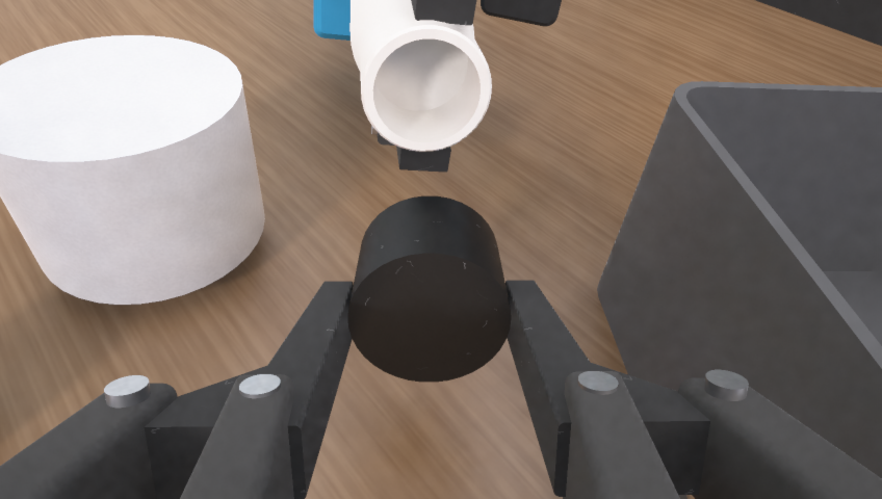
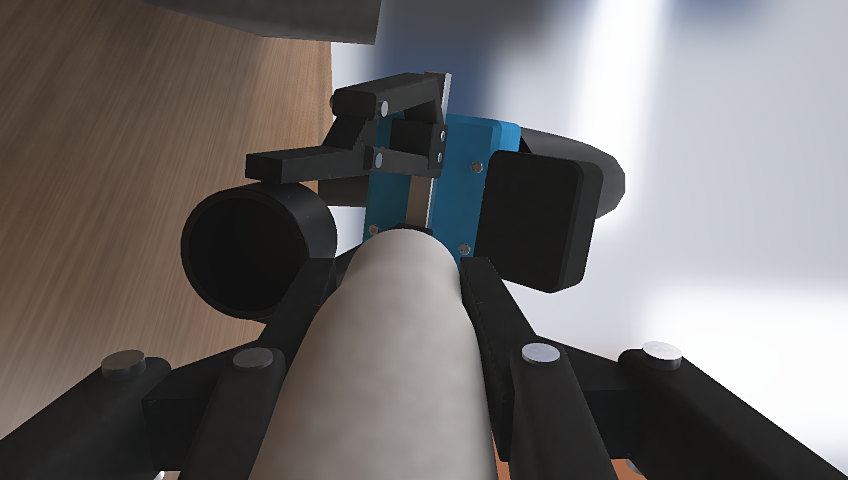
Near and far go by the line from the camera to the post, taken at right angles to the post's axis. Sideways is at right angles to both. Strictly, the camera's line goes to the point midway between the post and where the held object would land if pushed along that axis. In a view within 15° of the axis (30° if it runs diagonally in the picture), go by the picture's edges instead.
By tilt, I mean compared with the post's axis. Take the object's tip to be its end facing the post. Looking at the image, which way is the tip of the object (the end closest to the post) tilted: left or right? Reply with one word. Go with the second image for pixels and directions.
left
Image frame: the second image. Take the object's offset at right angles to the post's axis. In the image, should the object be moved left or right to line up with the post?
Right
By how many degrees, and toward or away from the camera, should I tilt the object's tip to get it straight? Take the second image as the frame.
3 degrees, away from the camera.
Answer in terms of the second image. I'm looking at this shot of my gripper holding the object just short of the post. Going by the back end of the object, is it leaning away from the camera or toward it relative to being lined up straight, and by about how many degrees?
Away from the camera, 3°
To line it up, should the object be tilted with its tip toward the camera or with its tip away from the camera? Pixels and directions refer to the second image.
Tilt it 3° with its tip away from the camera.
